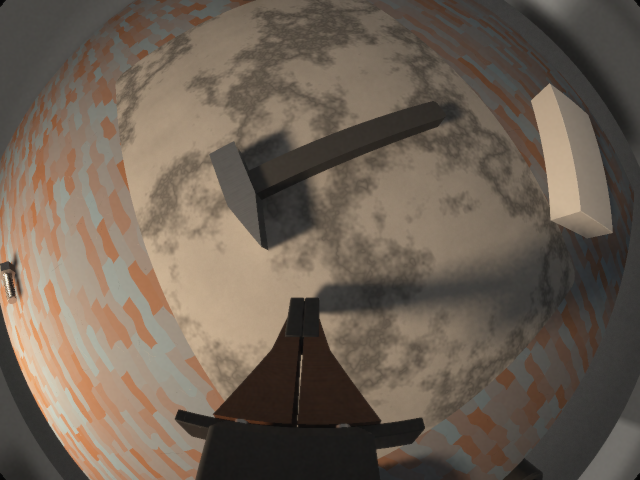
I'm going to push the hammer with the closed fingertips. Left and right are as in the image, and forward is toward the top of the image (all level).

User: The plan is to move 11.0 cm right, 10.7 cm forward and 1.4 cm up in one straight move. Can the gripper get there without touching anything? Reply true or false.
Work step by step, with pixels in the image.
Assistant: Path of the gripper's tip: [305, 307] to [454, 153]
Height above the table: 0.8 cm to 2.1 cm
Nothing is in the way.
Answer: true
